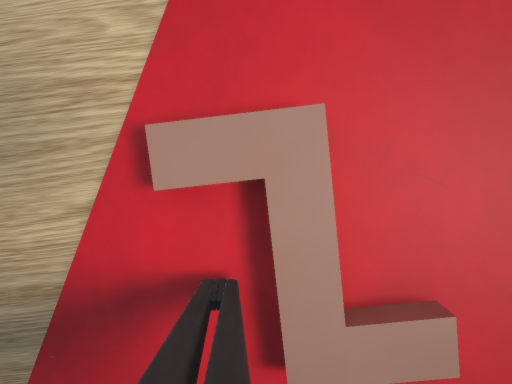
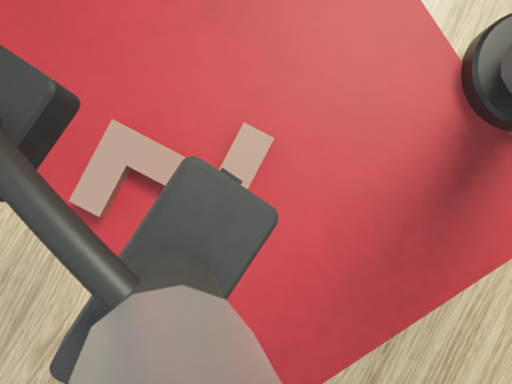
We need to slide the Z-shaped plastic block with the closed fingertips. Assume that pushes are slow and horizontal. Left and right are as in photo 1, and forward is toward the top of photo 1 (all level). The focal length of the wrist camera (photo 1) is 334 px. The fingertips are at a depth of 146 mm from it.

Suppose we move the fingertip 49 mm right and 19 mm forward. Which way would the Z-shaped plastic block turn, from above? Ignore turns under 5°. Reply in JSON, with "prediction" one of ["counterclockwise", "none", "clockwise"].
{"prediction": "counterclockwise"}
